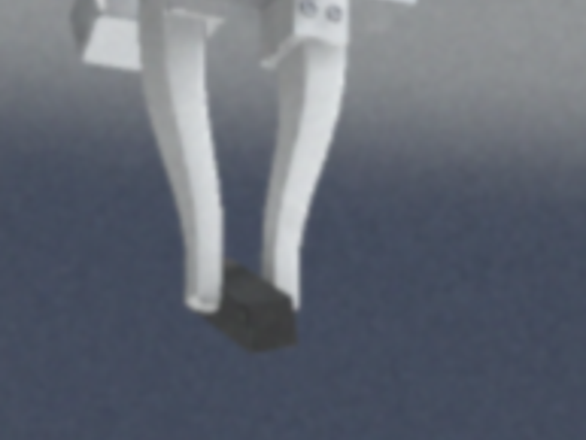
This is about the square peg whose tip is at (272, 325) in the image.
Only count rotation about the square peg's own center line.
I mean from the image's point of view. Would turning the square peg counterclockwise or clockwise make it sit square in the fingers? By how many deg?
18 degrees clockwise
